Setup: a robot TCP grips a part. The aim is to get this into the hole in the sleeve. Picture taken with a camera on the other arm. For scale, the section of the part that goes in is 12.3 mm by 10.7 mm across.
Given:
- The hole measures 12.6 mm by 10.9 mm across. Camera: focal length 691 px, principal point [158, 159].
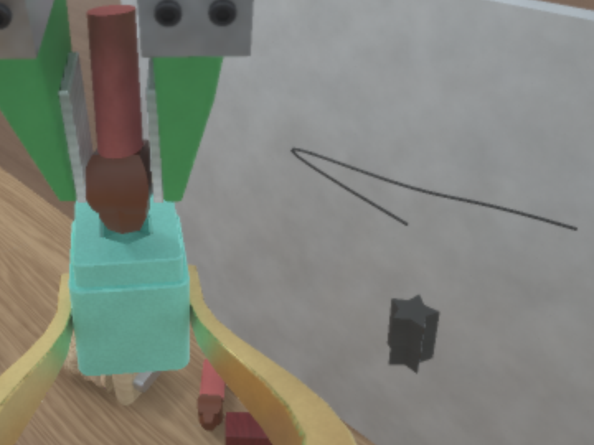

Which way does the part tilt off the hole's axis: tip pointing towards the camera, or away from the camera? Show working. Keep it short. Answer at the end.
Tip at [125, 225]
30 mm back along its center line: [117, 100]
If it were straight, that would be at [119, 110]
The difference has a component of 12.8 px away from the camera
At about 2.14 px/mm, that's 12.8 / 2.14 = 6.0 mm
Its tail end leans asin(6.0 / 30) = 12° that way, so its tip points towards the camera
Answer: Towards

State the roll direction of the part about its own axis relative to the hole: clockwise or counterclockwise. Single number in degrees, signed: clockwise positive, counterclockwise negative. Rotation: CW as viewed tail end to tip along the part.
12

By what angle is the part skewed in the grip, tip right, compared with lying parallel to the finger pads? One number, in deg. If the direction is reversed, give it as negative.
1

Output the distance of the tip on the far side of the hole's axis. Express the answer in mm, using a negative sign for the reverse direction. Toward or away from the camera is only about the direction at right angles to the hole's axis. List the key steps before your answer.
Tip at [125, 225], hole at [126, 225]
Gap along the axis ≈ 2.3 mm
Pushed straight in, it lands at [126, 233]
Its miss has a component of 7.8 px towards the camera
Scale that way ≈ 2.59 px/mm
Offset = 7.8 / 2.59 = 3.0 mm
Answer: -3.0
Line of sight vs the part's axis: 65°
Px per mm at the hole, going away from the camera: 2.6
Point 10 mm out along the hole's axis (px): [124, 190]
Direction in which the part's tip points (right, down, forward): [0.04, 0.94, 0.34]
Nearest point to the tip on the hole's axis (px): [125, 218]
